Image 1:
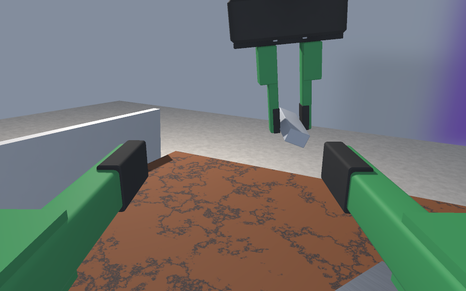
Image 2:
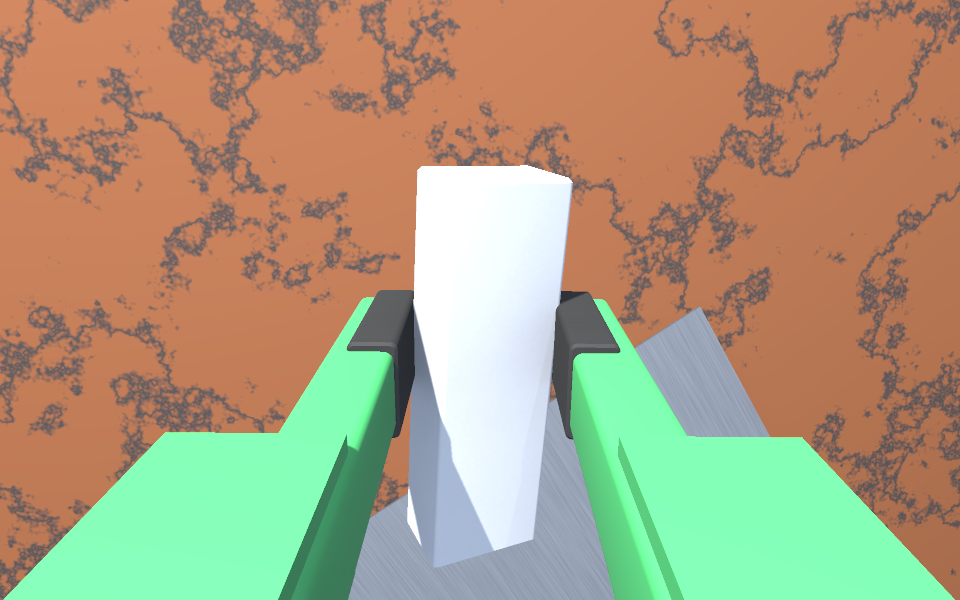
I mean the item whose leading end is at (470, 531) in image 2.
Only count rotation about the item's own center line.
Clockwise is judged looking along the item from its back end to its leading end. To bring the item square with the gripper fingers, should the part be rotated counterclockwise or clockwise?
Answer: clockwise
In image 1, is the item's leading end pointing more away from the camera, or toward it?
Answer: toward
